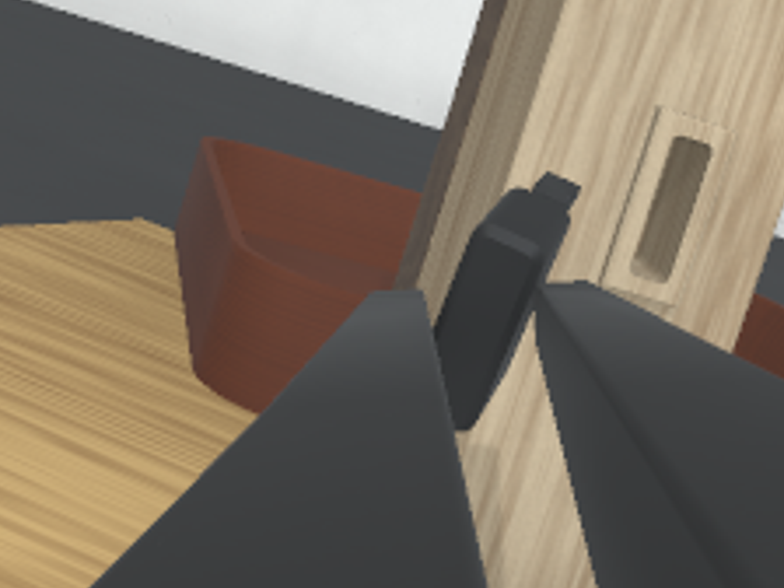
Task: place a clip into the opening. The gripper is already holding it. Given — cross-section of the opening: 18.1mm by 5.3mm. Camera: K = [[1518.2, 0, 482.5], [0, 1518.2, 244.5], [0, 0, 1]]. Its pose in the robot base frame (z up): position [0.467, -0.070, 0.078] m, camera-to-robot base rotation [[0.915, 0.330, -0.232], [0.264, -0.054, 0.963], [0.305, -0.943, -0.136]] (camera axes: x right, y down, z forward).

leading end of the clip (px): (539, 237)
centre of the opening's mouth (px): (670, 210)
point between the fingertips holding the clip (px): (479, 314)
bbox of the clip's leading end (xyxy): [498, 170, 582, 302]
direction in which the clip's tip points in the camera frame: [0.22, -0.27, 0.94]
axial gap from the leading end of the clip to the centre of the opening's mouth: 6 mm
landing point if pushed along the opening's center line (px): (532, 229)
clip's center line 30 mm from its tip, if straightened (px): (587, 291)
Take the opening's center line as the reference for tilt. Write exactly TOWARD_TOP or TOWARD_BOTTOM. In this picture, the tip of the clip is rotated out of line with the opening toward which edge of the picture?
TOWARD_TOP
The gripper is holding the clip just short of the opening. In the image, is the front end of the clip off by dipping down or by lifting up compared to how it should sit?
up
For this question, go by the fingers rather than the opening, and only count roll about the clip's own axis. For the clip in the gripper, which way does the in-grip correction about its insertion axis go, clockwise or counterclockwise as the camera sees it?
counterclockwise
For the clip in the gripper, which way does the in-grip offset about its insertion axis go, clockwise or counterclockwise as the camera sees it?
clockwise
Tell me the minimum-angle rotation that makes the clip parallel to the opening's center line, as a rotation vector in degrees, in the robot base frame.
[-10, -4, 17]
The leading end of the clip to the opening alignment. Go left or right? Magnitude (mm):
right, 17 mm
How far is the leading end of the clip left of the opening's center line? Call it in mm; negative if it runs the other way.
17
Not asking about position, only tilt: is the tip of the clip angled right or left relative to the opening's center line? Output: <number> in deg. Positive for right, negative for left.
20
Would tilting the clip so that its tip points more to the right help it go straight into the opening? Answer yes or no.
no
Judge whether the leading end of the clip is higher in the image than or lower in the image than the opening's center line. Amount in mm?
lower, 2 mm
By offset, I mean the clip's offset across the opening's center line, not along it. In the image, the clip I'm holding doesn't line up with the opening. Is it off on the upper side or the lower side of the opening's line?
lower
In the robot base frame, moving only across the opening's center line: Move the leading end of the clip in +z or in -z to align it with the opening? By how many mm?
+z, 7 mm
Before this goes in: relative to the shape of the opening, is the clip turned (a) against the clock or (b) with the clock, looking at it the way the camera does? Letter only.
b
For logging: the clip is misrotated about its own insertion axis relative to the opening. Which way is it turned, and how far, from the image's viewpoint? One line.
clockwise 4 degrees
